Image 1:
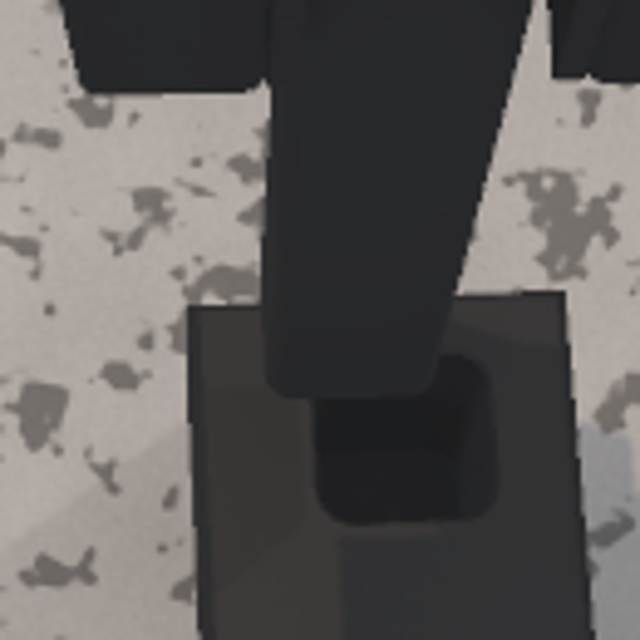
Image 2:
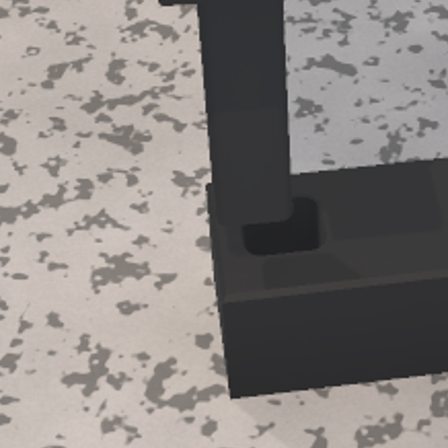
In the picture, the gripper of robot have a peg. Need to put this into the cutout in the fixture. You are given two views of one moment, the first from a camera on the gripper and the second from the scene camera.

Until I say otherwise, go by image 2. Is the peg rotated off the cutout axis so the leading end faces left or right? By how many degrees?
0 degrees

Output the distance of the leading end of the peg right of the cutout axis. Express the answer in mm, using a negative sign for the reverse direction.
-5.0

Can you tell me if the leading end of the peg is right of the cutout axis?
no

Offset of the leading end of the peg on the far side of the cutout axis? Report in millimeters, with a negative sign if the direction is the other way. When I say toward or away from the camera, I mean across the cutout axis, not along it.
-5.4

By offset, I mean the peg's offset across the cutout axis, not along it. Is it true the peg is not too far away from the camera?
Yes
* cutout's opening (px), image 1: [403, 436]
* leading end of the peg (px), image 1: [347, 317]
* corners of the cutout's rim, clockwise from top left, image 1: [311, 357], [484, 350], [497, 515], [321, 523]
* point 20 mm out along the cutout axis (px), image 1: [428, 335]
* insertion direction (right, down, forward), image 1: [0.00, 0.21, 0.98]
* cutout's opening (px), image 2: [282, 224]
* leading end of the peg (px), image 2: [252, 198]
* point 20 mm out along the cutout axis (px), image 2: [277, 138]
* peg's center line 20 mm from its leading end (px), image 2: [246, 107]
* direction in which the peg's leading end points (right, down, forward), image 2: [0.00, 0.74, 0.67]
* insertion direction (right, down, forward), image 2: [0.00, 0.74, 0.67]
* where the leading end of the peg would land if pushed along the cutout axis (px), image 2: [255, 246]
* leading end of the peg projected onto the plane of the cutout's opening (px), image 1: [337, 376]

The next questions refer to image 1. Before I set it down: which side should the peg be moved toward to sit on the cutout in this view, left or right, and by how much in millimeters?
Right, 6.2 millimeters

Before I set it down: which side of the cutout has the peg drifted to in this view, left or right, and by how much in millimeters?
Left, 6.2 millimeters
